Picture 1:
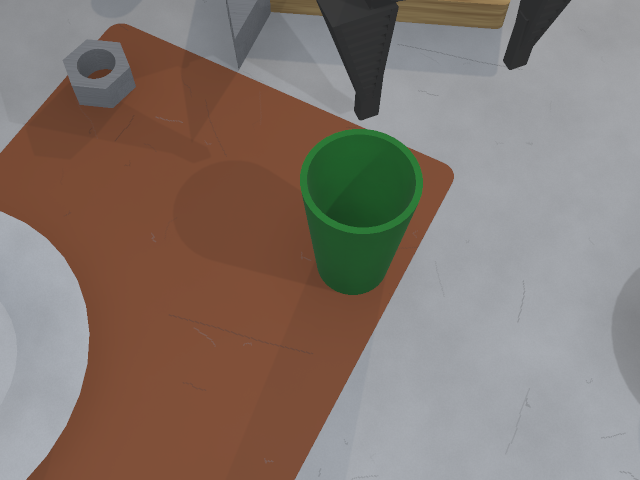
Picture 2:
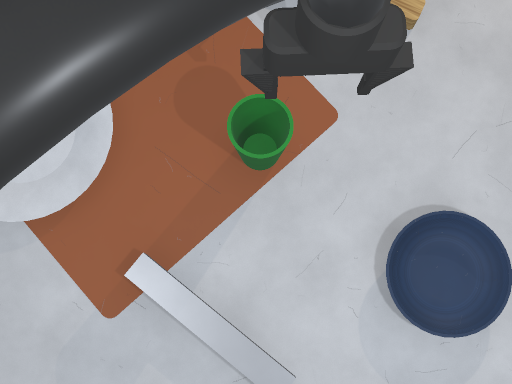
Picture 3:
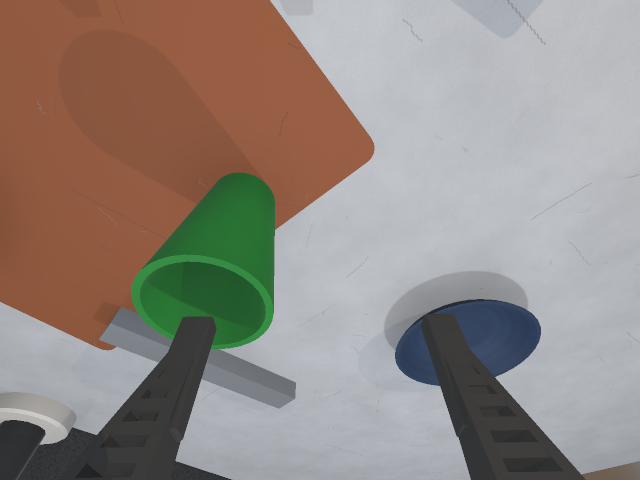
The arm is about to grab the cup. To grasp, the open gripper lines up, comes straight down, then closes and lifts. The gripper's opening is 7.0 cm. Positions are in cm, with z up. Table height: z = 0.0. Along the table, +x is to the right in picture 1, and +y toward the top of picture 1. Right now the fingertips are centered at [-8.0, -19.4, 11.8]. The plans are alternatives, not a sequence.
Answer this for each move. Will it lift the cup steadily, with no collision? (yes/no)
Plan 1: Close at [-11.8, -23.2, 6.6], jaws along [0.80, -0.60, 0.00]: yes
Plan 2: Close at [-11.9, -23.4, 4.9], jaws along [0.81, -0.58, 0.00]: yes
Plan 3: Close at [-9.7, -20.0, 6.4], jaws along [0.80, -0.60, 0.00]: no
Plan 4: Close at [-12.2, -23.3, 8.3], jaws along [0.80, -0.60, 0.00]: yes
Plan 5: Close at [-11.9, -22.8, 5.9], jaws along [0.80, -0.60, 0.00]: yes
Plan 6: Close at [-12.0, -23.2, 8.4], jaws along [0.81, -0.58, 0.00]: yes
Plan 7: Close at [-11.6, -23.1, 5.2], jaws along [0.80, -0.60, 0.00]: yes
